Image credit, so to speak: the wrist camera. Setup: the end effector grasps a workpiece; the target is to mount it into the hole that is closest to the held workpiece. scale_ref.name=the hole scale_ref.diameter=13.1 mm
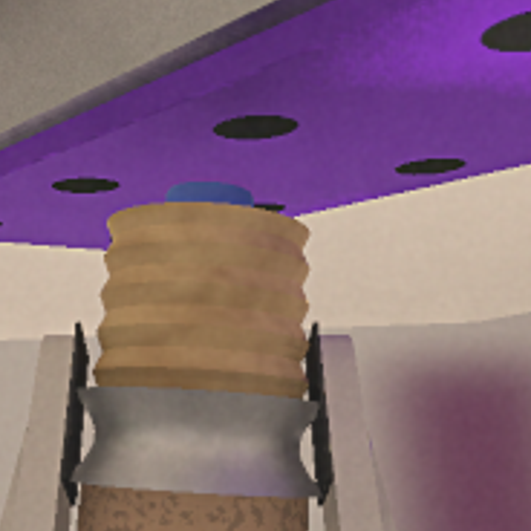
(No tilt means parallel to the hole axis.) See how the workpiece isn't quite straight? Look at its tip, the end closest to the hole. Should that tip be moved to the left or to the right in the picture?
Left
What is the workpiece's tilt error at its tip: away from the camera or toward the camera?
The tip is off by 5° away from the camera.
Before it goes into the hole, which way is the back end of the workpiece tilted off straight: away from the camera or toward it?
The back end is tilted 5° toward the camera.
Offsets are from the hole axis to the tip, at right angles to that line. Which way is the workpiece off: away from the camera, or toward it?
toward
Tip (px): (210,194)
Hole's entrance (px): (255,128)
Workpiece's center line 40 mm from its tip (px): (194,495)
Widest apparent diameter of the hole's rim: 86 px
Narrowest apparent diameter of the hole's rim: 24 px
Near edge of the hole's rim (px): (255,115)
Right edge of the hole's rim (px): (298,125)
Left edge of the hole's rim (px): (212,130)
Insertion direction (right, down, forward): [-0.04, -0.95, 0.31]
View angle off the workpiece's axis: 73°
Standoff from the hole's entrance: 10.5 mm
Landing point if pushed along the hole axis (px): (207,124)
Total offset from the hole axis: 7.9 mm
